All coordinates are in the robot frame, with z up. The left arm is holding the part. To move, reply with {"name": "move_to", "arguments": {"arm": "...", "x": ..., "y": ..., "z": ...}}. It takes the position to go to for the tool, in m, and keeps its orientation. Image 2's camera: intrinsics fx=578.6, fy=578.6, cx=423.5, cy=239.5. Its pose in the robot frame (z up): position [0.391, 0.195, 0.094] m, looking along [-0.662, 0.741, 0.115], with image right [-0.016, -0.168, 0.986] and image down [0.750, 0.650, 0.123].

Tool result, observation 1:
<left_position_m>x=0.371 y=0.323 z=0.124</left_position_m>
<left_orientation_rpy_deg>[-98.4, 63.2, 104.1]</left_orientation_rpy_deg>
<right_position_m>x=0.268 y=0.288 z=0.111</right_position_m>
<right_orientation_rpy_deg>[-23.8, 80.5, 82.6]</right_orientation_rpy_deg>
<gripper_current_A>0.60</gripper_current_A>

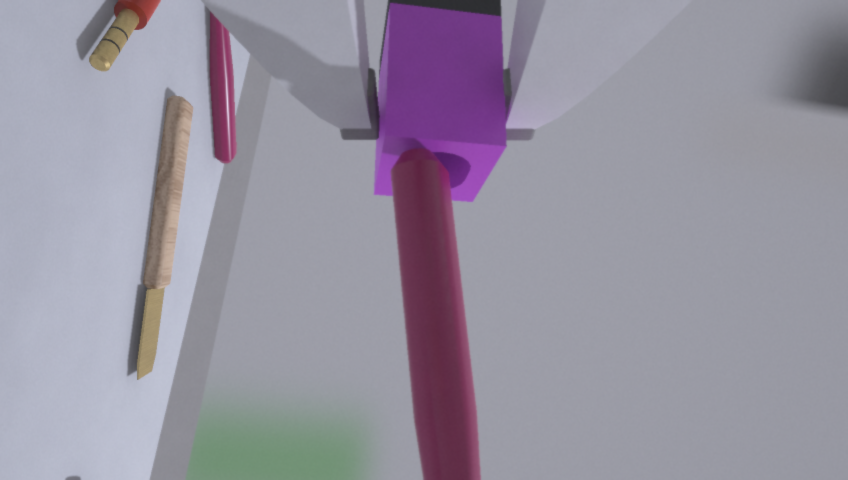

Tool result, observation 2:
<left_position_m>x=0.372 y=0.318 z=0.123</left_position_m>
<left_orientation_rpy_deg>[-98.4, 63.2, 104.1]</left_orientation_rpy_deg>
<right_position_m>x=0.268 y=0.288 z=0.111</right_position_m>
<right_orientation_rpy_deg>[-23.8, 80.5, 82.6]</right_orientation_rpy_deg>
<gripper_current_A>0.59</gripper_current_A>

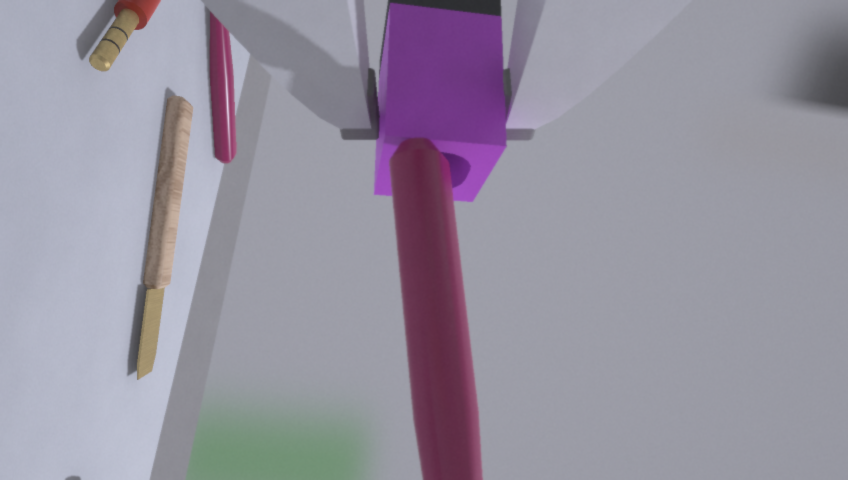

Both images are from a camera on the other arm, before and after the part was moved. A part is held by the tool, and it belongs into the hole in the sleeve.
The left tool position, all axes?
x=0.372 y=0.318 z=0.123
